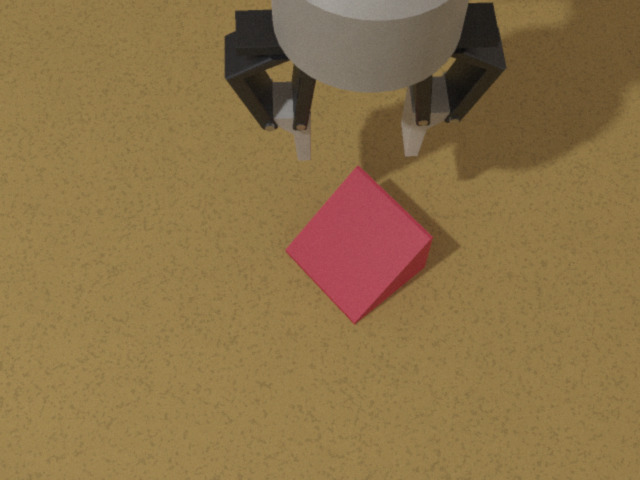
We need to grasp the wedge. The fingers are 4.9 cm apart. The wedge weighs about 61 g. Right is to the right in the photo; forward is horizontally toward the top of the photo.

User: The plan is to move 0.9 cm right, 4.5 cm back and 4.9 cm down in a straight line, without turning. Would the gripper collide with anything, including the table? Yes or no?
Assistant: Yes
